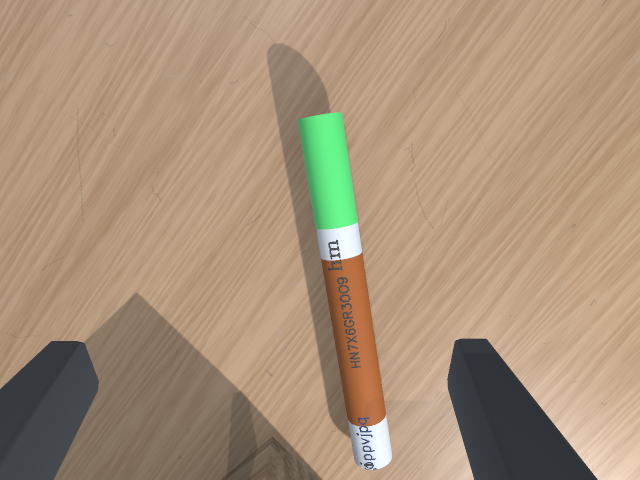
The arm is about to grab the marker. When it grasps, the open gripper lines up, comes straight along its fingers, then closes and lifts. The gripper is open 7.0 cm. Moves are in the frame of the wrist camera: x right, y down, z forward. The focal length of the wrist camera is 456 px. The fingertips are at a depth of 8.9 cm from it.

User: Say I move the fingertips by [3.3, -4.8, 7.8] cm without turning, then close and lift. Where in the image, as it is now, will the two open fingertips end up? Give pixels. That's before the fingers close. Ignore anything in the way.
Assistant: [288, 173] and [479, 172]

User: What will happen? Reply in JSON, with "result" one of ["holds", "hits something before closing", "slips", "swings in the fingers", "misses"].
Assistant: {"result": "holds"}
